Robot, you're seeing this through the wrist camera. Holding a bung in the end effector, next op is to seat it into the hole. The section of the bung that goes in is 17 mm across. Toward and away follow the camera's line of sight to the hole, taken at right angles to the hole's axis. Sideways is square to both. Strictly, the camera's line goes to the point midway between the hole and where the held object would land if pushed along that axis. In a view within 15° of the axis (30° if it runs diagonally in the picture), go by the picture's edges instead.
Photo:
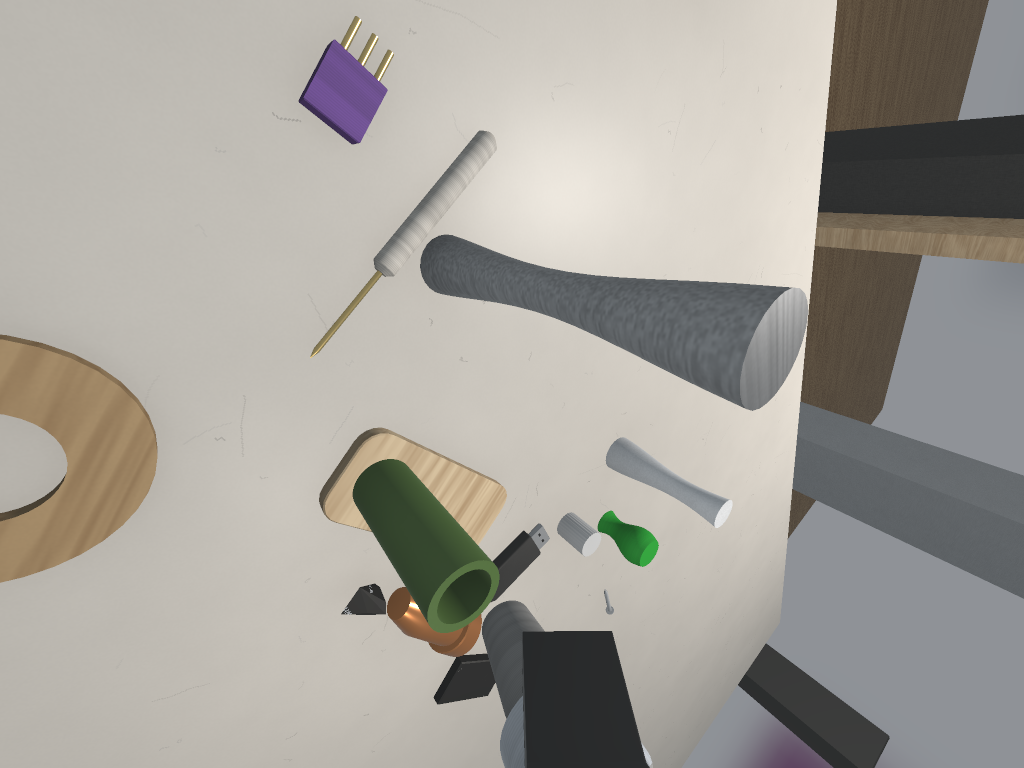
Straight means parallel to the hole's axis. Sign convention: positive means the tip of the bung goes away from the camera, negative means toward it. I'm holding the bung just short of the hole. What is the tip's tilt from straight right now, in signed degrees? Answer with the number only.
19
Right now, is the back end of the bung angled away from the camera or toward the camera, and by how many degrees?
Toward the camera, 19 degrees
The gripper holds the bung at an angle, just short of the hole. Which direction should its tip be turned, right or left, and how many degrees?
Left, 9 degrees
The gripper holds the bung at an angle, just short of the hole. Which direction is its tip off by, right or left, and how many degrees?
Right, 9 degrees
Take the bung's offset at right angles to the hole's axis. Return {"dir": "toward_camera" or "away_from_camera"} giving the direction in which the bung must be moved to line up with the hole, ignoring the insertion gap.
{"dir": "toward_camera"}
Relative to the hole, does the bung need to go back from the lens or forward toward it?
Forward toward the lens, 3.2 mm.
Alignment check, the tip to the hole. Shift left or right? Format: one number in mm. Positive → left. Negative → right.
4.0
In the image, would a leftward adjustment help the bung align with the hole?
Yes
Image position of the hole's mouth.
(465, 596)
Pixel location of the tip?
(506, 624)
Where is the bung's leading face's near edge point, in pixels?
(494, 606)
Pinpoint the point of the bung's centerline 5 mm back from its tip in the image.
(512, 637)
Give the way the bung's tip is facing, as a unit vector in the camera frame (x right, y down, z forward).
[-0.35, -0.16, 0.92]
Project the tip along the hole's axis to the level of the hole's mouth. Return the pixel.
(480, 591)
